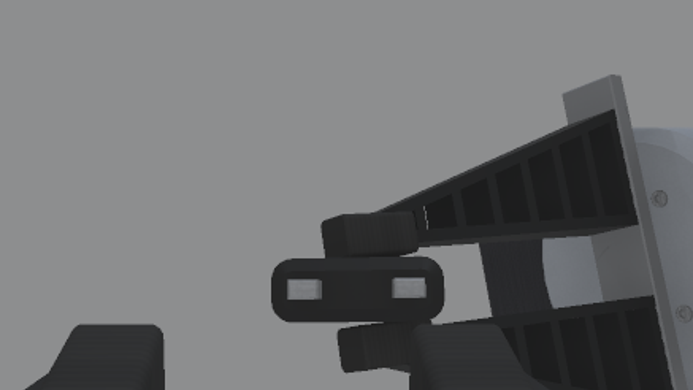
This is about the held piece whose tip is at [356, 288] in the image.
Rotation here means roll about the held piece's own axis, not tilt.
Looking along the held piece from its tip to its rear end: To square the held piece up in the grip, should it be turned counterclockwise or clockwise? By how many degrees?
counterclockwise, 8 degrees
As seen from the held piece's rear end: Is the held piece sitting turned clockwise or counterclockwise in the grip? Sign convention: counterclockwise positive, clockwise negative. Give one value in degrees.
8
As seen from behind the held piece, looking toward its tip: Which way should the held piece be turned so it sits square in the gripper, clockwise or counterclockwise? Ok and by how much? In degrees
clockwise, 8 degrees
